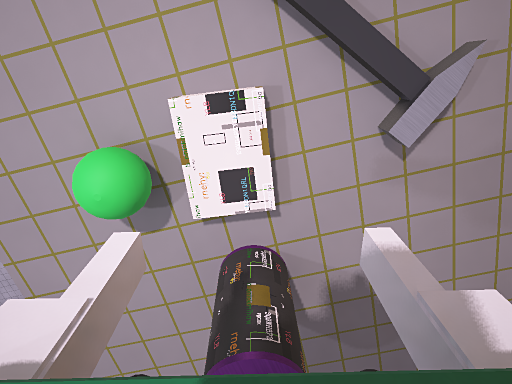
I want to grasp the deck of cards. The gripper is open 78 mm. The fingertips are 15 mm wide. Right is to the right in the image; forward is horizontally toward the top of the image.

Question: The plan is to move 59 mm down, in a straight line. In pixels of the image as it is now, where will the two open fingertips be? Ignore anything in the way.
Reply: (179, 189) and (325, 187)

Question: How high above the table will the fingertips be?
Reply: 96 mm

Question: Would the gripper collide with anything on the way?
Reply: No.

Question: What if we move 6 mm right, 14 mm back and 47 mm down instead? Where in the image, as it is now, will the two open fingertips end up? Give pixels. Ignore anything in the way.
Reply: (187, 223) and (339, 220)

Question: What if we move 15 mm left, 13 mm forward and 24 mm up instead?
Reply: (53, 258) and (343, 253)
